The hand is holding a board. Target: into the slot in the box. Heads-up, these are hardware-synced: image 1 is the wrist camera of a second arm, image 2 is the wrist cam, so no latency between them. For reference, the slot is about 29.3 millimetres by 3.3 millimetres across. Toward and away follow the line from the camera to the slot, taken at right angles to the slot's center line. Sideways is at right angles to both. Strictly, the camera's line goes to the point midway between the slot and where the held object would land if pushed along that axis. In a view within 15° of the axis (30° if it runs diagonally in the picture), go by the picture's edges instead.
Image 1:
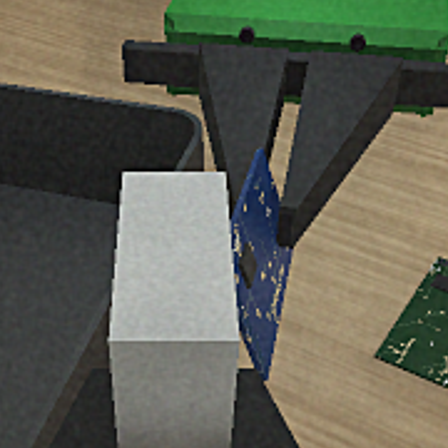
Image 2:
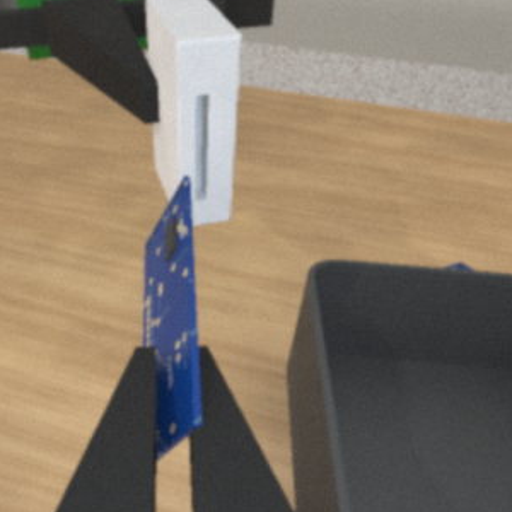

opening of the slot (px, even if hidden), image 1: (183, 301)
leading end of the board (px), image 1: (241, 326)
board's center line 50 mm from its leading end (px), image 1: (269, 222)
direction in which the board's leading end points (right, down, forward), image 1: [-0.21, 0.57, -0.79]
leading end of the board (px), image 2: (166, 212)
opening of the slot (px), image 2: (201, 151)
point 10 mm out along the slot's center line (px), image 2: (212, 170)
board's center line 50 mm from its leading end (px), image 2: (167, 375)
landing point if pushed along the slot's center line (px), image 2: (160, 199)
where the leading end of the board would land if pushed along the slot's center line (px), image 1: (243, 351)
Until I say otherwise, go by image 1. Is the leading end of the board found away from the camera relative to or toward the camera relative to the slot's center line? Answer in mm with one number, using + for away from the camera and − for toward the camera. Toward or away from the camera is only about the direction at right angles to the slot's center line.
14
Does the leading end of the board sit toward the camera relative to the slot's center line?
no
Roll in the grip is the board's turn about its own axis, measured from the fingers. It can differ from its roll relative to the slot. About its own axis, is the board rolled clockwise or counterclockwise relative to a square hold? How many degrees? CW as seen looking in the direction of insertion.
clockwise, 24.0°
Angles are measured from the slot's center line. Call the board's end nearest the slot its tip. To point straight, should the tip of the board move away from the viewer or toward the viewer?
away
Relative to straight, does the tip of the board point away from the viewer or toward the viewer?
toward
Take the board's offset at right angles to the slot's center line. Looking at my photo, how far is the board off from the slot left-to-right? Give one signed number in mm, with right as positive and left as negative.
+11 mm
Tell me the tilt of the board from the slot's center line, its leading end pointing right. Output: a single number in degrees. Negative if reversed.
-11.3
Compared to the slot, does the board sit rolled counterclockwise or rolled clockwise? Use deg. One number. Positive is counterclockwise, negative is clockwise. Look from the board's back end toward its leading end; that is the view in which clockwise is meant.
-24.0
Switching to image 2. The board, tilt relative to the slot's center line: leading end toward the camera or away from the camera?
toward
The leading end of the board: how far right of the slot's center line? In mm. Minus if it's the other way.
-16
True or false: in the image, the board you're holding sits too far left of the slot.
True
